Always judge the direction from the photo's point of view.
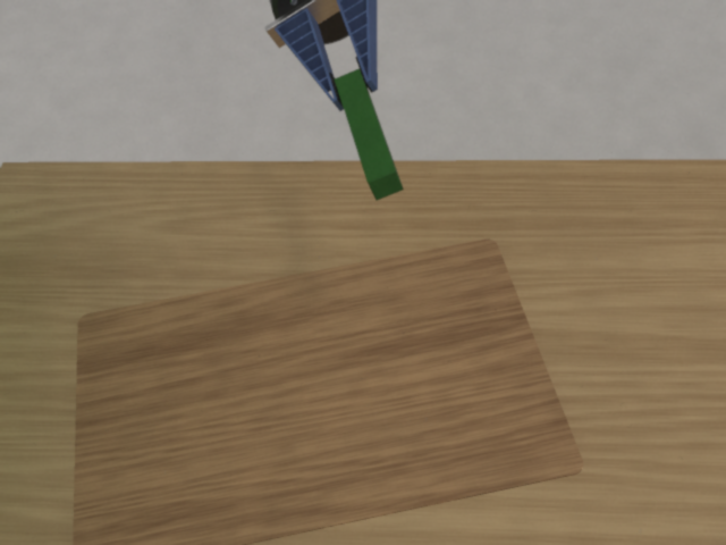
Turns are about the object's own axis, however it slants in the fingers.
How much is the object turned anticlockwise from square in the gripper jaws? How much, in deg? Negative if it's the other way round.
-10
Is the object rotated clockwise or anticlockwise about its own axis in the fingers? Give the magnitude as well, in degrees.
Clockwise, 10 degrees
